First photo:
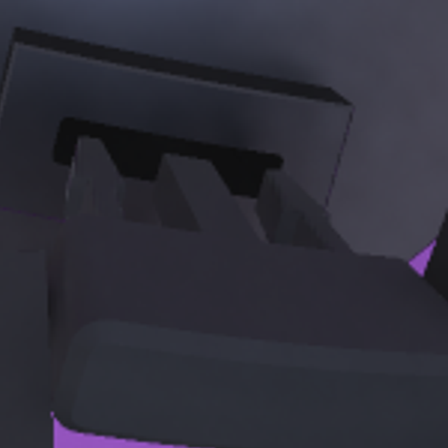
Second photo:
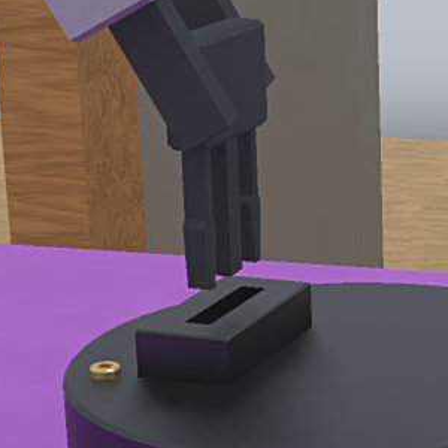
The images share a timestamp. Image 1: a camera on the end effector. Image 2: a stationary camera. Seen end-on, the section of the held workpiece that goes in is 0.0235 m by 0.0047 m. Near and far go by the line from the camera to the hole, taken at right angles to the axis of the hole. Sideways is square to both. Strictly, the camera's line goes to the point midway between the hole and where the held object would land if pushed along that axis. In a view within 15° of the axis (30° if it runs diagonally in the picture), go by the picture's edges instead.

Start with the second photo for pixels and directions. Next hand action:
It's lined up and straight, so push it straight in.
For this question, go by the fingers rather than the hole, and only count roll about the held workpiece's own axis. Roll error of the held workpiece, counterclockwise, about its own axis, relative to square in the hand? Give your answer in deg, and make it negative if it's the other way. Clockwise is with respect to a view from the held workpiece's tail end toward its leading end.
-15
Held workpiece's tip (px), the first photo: (179, 177)
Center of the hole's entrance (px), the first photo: (169, 160)
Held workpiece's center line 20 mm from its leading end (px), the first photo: (219, 255)
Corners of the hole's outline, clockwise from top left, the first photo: (61, 115), (285, 155), (272, 200), (49, 162)
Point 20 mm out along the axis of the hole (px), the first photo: (204, 231)
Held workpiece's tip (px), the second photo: (225, 273)
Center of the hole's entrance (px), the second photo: (226, 304)
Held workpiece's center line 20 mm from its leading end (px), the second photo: (220, 165)
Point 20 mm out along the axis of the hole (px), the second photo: (220, 198)
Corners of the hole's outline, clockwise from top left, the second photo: (183, 322), (241, 285), (266, 288), (209, 325)
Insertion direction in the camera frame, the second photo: [0.01, 0.95, 0.30]
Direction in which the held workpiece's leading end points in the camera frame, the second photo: [0.00, 0.95, 0.31]
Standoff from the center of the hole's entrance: 6.0 mm
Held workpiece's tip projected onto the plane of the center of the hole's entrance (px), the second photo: (226, 305)
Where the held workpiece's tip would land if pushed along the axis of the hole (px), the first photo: (170, 159)
